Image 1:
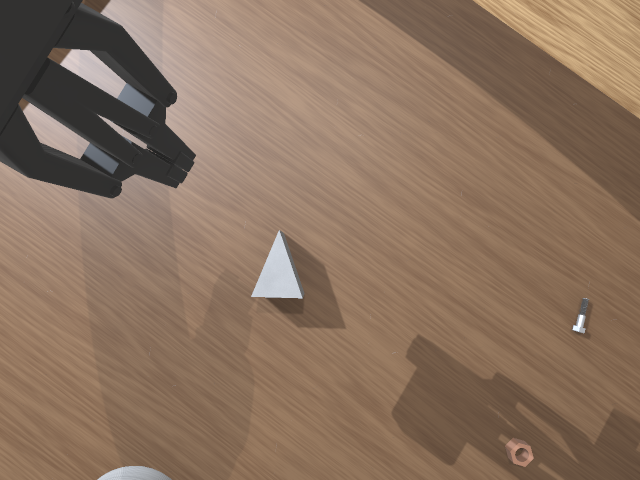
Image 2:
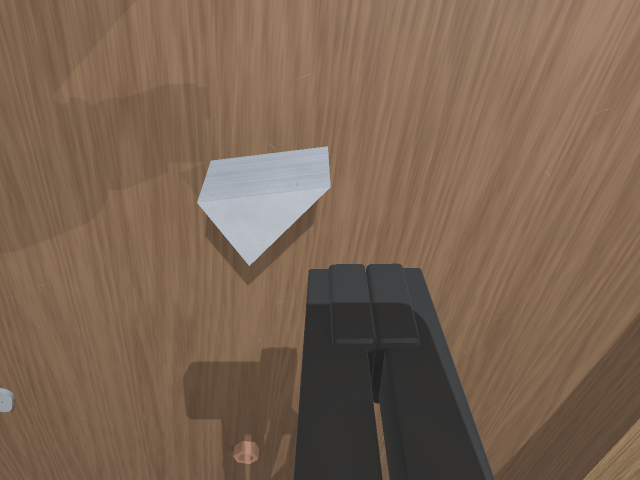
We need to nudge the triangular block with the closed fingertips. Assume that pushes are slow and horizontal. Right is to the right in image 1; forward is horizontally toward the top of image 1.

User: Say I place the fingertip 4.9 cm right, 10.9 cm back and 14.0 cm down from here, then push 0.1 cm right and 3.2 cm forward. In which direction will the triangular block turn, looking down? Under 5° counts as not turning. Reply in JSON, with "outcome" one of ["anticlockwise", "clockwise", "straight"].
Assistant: {"outcome": "anticlockwise"}
